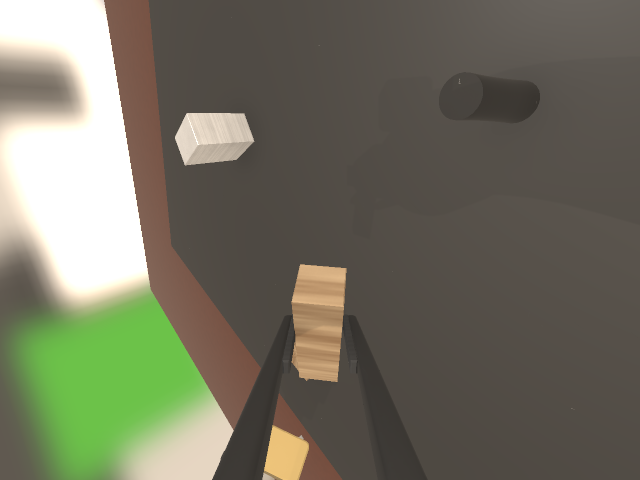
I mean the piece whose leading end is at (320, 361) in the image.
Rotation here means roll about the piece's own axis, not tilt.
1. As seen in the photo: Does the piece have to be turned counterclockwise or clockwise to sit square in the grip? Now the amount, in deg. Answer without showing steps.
7° counterclockwise
